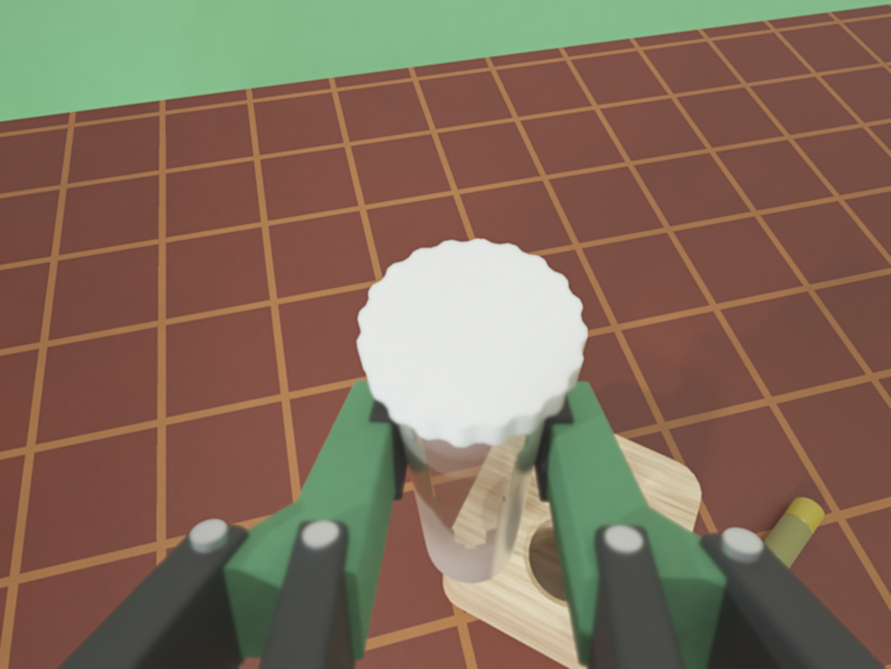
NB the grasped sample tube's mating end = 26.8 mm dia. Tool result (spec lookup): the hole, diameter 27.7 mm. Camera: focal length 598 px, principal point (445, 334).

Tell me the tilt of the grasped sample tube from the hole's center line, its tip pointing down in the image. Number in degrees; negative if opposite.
2

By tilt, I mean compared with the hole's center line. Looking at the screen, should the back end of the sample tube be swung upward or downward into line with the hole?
downward

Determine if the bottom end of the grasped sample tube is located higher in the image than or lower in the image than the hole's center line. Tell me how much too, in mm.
higher, 1.3 mm

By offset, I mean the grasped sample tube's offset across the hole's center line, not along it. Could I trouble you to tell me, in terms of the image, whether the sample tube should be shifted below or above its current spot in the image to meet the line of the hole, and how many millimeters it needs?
Below, 1.3 mm

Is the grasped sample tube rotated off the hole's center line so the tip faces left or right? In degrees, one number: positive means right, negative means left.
3

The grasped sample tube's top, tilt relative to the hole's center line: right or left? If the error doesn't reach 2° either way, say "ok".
left

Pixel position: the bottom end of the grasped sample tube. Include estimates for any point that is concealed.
(470, 536)

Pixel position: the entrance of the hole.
(571, 556)

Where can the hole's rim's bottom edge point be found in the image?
(576, 601)

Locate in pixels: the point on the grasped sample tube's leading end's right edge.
(510, 536)

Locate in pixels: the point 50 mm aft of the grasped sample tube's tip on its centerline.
(470, 475)

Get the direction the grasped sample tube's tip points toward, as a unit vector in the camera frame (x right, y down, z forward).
[0.03, 0.56, 0.83]

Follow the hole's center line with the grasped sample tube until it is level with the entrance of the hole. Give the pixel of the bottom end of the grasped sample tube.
(467, 551)

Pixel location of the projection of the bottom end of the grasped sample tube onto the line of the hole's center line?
(584, 541)
